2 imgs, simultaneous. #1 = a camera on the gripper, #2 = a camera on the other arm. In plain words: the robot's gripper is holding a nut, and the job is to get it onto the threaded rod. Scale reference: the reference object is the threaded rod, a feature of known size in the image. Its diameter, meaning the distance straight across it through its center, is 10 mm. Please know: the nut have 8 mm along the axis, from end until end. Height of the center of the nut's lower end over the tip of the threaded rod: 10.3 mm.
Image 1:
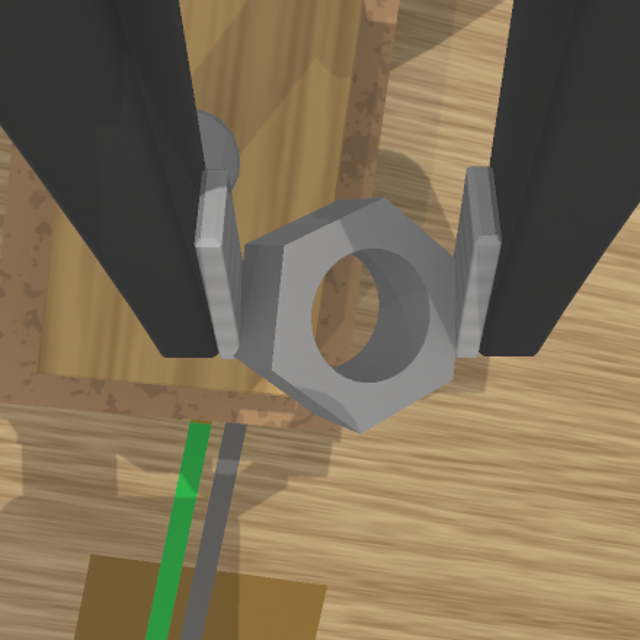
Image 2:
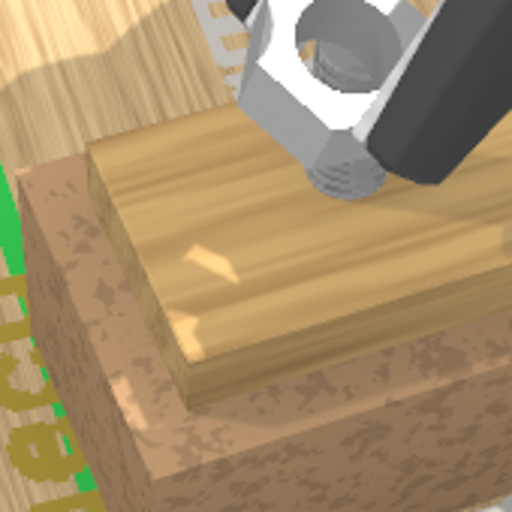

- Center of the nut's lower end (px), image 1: (325,307)
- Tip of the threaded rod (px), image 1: (188,161)
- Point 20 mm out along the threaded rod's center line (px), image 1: (198,163)
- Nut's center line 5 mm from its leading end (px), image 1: (351,312)
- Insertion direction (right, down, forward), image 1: [-0.17, -0.13, 0.98]
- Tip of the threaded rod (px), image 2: (362,41)
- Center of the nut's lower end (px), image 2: (323,89)
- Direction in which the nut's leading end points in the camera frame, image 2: [-0.28, 0.28, 0.92]
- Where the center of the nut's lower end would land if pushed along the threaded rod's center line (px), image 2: (315,157)
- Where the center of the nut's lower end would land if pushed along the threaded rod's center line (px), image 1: (306,290)
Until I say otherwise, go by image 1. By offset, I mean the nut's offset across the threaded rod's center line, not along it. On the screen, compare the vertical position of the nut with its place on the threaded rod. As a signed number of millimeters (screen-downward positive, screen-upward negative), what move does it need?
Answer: -12.4 mm
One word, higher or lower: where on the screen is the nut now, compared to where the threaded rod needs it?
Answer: lower
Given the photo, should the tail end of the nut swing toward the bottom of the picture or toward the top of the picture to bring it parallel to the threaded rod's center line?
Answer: Down
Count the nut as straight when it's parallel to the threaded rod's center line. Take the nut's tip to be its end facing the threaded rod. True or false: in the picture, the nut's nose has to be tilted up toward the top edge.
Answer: True
